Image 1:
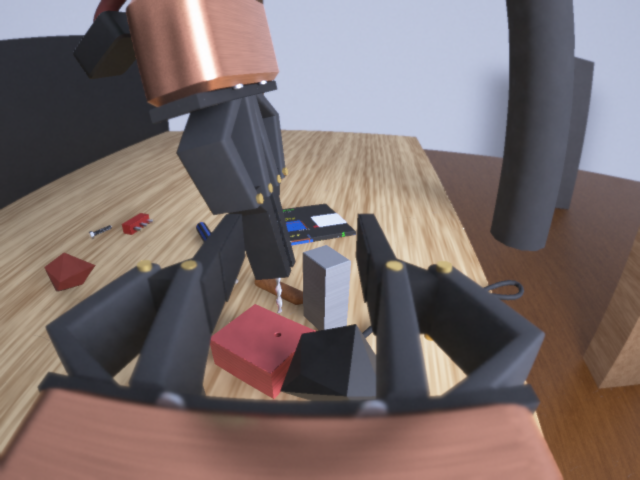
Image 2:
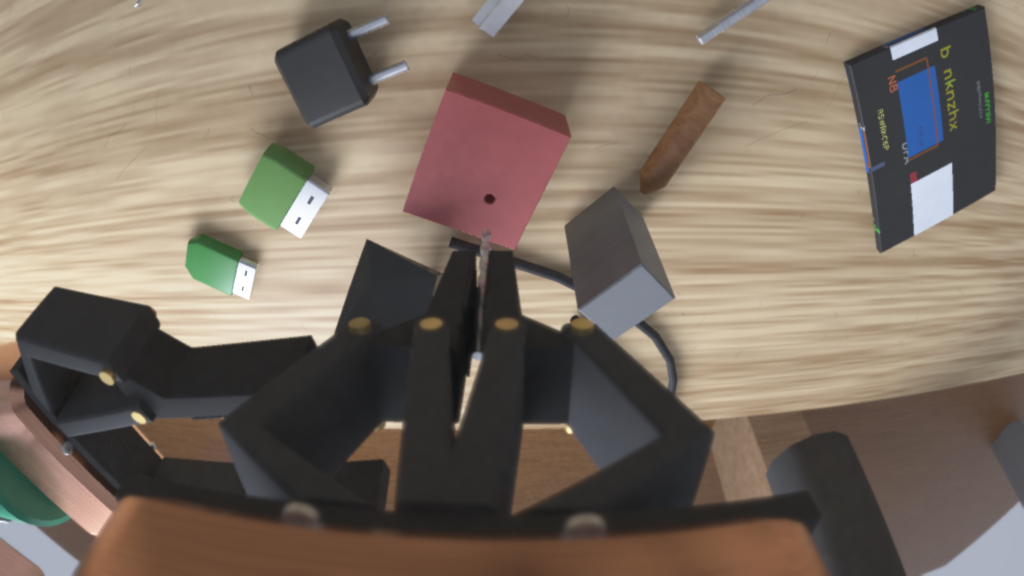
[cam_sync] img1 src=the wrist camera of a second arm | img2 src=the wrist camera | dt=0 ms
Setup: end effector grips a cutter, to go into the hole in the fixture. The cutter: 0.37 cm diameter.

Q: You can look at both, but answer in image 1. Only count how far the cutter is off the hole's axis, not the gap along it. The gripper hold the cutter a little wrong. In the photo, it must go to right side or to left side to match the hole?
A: Left side
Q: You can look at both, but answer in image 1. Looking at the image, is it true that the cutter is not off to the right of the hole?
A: No
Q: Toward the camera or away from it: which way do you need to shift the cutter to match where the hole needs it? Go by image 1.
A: Away
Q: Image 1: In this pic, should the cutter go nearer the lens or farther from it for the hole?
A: Farther
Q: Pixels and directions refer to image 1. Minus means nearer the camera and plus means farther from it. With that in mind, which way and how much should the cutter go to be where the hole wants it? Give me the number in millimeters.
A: +1.0 mm
